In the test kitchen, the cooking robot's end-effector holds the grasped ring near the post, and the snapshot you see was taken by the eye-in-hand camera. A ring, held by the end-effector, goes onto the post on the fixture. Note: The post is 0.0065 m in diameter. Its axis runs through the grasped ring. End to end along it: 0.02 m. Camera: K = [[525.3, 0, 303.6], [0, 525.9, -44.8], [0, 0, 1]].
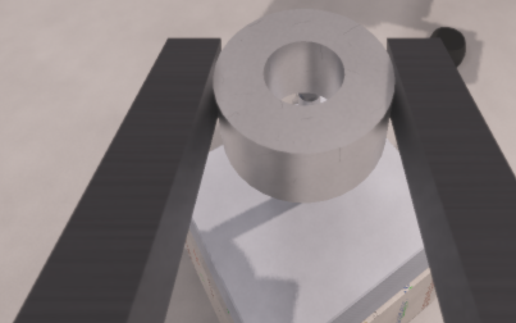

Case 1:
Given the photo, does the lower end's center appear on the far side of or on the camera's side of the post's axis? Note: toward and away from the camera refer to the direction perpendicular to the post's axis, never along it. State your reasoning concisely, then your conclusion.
Lower end at (304,122), post at (309,90)
Gap along the axis ≈ 8.2 mm
Pushed straight on, it lands at (304,141)
Its miss has a component of 50.8 px towards the camera
Scale that way ≈ 3.14 px/mm
Offset = 50.8 / 3.14 = 16.2 mm
=> Camera's side
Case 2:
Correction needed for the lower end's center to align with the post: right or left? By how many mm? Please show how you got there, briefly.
Lower end at (304,122), post at (309,90)
Gap along the axis ≈ 8.2 mm
Pushed straight on, it lands at (304,141)
Its miss has a component of 5.0 px left
Scale that way ≈ 3.68 px/mm
Offset = 5.0 / 3.68 = 1.4 mm
=> Right, 1.4 mm
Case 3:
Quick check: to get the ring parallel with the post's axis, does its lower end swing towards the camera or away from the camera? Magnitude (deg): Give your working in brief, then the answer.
Lower end at (304,122)
10 mm back along its center line: (304,98)
If it were straight, that would be at (304,98)
The difference has a component of 0.0 px towards the camera
At about 3.47 px/mm, that's 0.0 / 3.47 = 0.0 mm
Its rear end leans asin(0.0 / 10) = 0° that way
=> 0°
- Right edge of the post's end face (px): (318,91)
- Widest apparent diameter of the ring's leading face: 164 px
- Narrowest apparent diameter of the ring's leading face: 143 px
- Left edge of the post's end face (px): (300,90)
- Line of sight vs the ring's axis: 34°
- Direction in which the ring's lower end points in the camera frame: [0.00, 0.79, 0.61]
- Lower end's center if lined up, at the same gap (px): (309,72)
